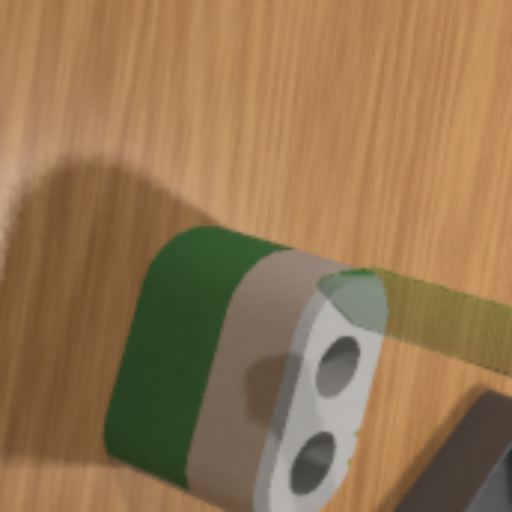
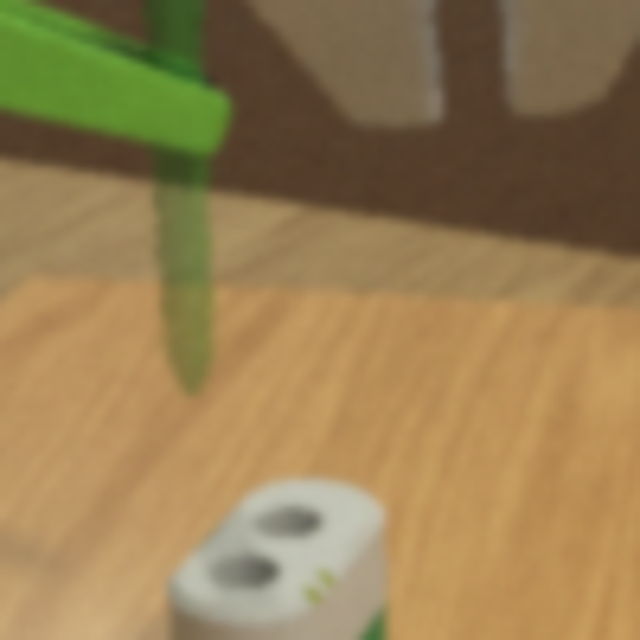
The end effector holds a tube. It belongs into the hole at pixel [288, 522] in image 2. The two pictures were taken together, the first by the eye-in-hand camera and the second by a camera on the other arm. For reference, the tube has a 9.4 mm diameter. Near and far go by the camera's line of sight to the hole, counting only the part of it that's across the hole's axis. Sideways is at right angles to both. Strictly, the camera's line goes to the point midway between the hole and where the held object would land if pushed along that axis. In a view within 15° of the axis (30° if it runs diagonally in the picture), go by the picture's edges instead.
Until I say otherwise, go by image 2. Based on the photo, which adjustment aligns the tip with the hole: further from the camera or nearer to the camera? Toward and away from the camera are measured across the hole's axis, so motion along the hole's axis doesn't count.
Nearer
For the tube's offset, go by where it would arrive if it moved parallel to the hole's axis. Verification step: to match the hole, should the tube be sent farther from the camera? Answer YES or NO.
NO
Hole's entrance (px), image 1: (338, 366)
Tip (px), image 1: (322, 282)
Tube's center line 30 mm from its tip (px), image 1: (486, 333)
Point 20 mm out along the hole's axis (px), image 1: (426, 397)
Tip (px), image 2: (192, 395)
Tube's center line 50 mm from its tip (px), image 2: (177, 126)
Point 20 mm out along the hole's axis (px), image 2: (282, 414)
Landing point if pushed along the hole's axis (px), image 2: (196, 456)
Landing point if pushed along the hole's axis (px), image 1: (263, 264)
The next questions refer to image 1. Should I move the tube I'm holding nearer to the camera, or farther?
I should move it farther.
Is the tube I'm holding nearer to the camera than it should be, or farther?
It's nearer than it should be.
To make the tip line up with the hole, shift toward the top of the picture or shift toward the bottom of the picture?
Down
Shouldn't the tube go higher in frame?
No
